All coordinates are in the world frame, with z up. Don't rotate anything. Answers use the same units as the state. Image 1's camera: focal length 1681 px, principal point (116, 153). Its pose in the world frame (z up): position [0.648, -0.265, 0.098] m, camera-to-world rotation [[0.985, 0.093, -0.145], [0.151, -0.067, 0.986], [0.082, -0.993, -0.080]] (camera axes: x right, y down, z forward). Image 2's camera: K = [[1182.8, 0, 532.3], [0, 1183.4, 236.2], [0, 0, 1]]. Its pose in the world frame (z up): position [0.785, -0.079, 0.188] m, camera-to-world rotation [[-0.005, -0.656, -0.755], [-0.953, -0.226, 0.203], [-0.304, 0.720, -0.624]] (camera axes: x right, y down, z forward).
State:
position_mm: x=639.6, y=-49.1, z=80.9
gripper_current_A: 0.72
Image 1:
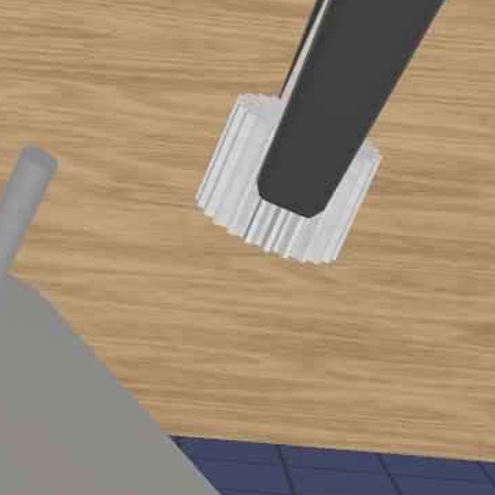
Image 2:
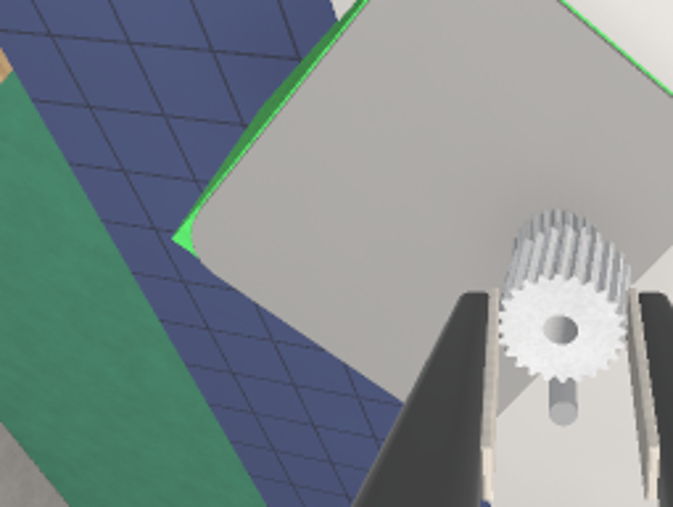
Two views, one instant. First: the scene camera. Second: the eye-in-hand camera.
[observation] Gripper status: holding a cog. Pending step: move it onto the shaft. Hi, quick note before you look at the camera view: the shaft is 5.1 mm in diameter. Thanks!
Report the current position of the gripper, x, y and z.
x=639.6, y=-49.1, z=80.9

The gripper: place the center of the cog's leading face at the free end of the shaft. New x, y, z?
x=609.4, y=-50.4, z=87.1

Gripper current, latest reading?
0.72 A
